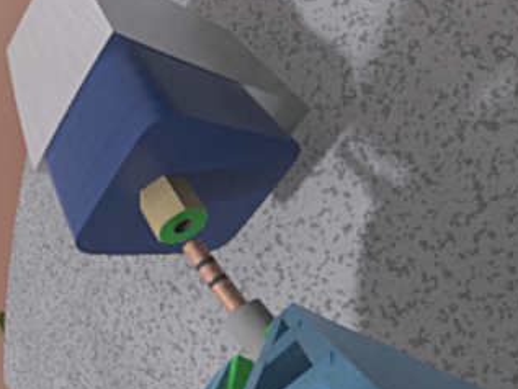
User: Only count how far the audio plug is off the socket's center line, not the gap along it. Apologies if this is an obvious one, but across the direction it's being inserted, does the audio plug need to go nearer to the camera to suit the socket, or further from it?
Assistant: nearer
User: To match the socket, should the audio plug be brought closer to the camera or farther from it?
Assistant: Closer
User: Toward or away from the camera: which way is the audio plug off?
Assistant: Away from the camera
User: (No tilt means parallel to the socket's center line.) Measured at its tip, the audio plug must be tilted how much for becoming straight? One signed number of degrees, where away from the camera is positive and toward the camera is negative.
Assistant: +3°
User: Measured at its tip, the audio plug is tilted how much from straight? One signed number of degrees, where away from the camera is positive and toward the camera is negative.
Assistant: -3°
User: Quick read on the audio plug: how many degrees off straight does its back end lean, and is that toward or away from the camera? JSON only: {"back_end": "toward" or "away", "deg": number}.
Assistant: {"back_end": "away", "deg": 3}
